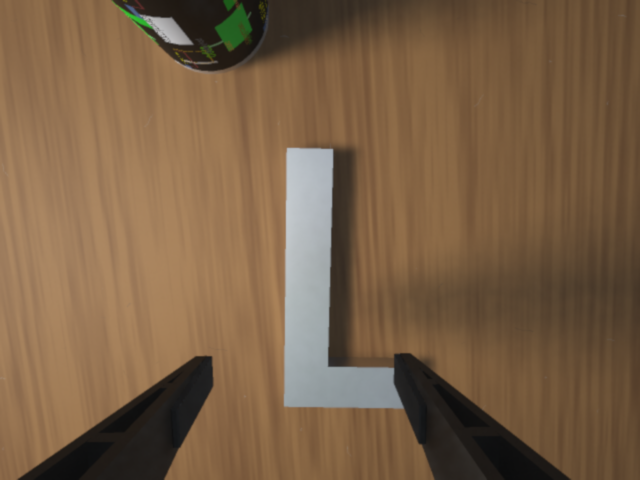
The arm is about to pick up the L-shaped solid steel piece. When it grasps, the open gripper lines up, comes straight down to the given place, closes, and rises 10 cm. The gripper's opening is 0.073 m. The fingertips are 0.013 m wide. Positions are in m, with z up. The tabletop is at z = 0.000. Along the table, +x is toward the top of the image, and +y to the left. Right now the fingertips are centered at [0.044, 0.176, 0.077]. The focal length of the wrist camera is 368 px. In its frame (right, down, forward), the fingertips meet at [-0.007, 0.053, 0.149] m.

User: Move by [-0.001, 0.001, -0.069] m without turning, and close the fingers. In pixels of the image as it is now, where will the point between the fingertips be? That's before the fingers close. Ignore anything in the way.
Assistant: [305, 316]

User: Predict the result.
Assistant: It's held firmly, and lifts cleanly.
